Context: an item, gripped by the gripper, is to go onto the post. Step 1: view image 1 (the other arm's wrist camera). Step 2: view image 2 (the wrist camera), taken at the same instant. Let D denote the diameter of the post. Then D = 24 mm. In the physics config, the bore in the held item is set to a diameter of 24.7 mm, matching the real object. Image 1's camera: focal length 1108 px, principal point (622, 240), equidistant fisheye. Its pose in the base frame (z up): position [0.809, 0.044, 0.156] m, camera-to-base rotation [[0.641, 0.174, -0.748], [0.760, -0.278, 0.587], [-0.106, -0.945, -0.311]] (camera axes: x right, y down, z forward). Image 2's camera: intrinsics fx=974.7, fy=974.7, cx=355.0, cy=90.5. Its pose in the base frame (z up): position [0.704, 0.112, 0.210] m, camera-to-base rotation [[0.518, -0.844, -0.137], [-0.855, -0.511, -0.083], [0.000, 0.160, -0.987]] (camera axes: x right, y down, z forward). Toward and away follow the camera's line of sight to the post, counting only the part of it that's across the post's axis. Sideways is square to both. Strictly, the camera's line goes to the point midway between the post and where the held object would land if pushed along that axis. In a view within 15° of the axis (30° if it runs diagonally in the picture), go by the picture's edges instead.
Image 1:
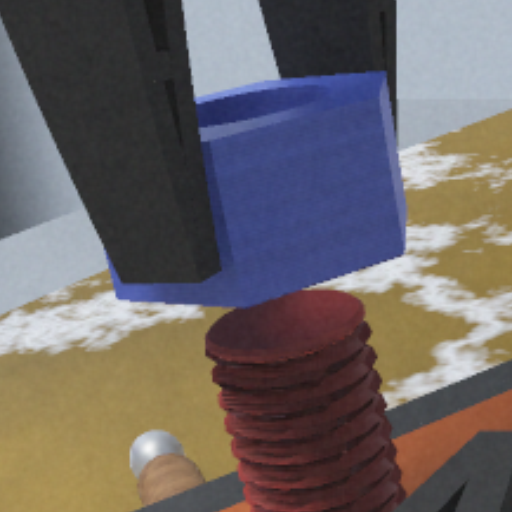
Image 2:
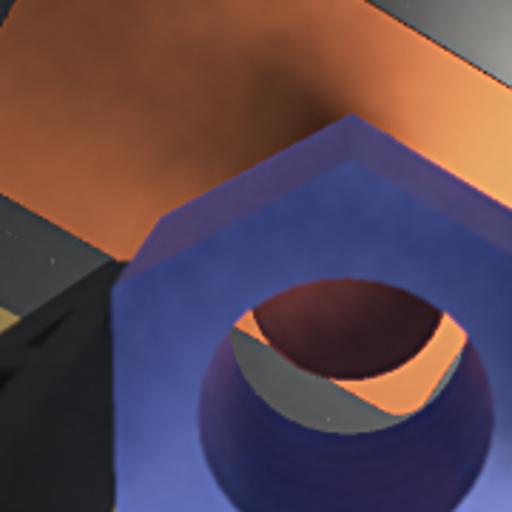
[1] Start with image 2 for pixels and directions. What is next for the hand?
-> It's lined up and straight, so guide it straight on.
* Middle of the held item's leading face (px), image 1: (268, 252)
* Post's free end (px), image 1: (283, 317)
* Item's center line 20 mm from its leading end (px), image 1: (240, 109)
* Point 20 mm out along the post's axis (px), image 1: (254, 179)
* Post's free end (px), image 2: (348, 288)
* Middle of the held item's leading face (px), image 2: (347, 322)
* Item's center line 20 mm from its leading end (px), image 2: (346, 417)
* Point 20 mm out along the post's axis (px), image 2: (347, 366)
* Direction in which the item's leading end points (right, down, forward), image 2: [0.00, -0.16, 0.99]
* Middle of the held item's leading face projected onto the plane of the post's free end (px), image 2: (348, 289)
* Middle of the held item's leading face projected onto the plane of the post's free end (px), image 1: (282, 317)
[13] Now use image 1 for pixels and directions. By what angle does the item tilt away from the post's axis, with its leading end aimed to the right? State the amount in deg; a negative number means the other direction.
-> 0
